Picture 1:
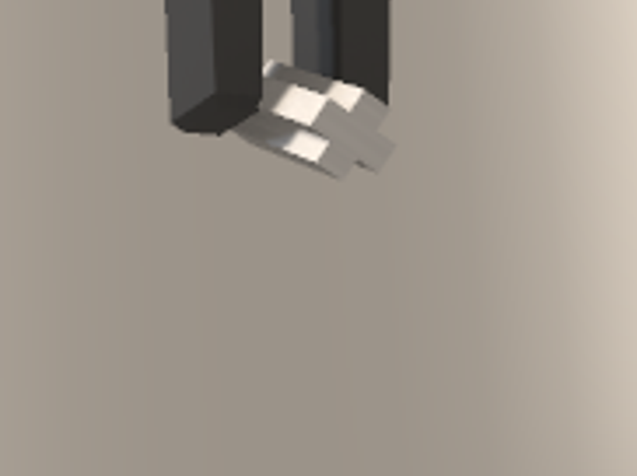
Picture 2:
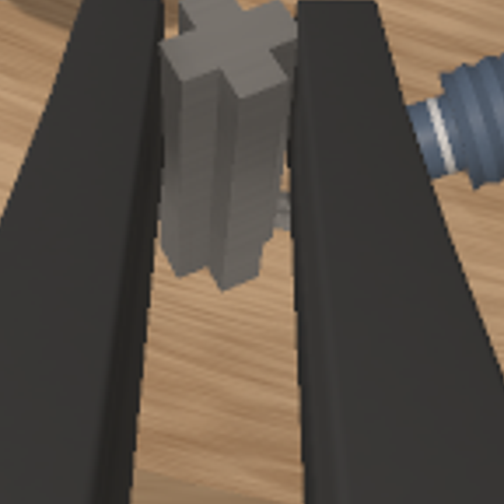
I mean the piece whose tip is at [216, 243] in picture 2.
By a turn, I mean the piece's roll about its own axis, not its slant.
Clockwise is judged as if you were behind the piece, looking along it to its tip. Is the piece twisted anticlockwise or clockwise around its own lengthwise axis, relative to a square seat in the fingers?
Anticlockwise
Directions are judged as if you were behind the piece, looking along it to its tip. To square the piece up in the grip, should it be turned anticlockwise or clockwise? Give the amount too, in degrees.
Clockwise, 28 degrees
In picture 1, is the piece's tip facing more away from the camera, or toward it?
Toward
